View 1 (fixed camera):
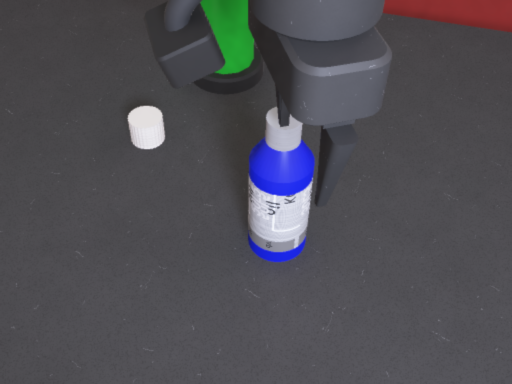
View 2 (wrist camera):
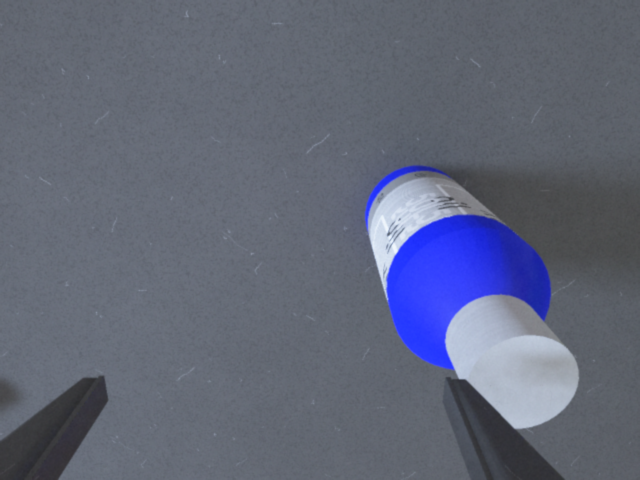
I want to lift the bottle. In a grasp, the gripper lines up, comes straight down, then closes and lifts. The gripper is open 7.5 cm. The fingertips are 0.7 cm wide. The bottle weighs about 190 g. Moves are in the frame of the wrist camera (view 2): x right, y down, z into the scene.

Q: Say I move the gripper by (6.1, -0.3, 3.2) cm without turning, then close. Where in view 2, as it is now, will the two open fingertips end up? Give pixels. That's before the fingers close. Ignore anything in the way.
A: (368, 342) and (627, 343)

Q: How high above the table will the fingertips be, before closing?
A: 13.0 cm

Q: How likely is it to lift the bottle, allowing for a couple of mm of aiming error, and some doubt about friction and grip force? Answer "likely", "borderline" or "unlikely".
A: likely
